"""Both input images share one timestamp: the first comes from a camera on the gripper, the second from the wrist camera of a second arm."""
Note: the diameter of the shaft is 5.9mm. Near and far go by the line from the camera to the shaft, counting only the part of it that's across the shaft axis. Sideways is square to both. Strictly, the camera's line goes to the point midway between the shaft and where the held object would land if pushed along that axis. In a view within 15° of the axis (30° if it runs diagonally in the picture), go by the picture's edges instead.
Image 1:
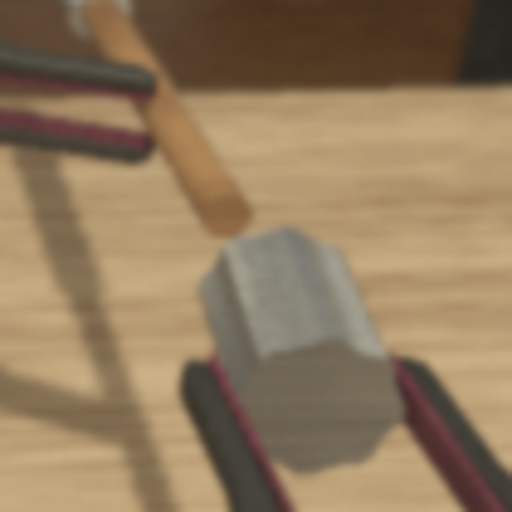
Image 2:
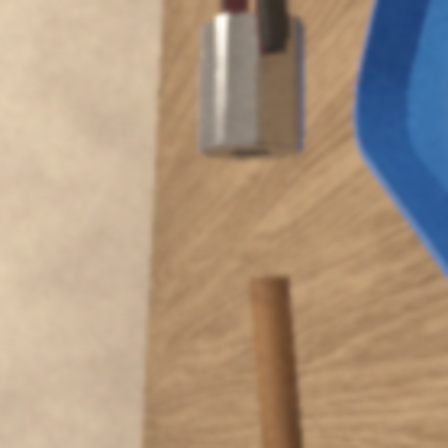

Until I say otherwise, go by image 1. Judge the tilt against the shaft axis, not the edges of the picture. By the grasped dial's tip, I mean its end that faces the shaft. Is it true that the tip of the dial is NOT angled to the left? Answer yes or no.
yes

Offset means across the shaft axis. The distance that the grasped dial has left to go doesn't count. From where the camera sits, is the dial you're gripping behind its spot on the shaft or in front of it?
In front
